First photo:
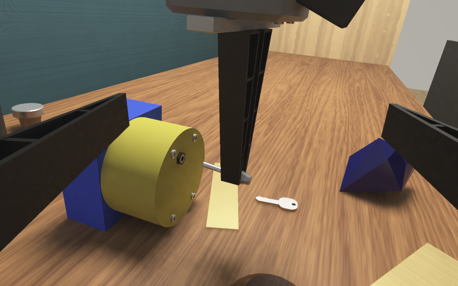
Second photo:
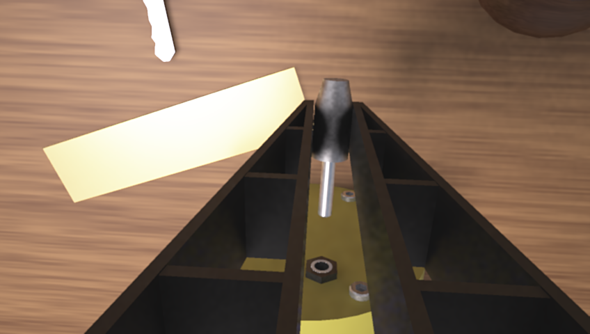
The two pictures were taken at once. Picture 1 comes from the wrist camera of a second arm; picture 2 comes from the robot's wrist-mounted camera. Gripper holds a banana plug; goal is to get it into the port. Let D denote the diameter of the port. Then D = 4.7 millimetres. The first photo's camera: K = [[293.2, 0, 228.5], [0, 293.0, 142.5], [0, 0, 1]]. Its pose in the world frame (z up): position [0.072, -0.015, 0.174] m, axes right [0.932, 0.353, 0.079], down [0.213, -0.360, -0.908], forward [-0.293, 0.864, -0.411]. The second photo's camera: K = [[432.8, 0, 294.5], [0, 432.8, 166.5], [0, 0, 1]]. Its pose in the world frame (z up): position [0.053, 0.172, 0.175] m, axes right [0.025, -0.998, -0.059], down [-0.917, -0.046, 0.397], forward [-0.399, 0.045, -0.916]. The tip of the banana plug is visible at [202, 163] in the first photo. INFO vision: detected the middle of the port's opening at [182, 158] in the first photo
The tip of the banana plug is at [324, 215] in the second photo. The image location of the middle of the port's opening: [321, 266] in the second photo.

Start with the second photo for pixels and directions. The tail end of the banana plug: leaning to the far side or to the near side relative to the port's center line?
Far side
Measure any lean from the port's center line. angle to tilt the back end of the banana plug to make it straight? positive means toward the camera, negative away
+5°
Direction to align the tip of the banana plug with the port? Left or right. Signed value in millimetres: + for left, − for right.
0.0
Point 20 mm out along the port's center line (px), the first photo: [205, 164]
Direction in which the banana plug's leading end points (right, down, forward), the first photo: [-0.91, -0.30, 0.28]
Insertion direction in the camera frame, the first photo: [-0.93, -0.21, 0.29]
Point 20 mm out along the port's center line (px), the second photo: [325, 209]
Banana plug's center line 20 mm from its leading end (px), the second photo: [330, 149]
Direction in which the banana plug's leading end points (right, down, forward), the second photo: [-0.05, 0.94, 0.32]
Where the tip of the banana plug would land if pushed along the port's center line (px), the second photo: [321, 266]
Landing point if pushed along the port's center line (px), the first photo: [182, 158]
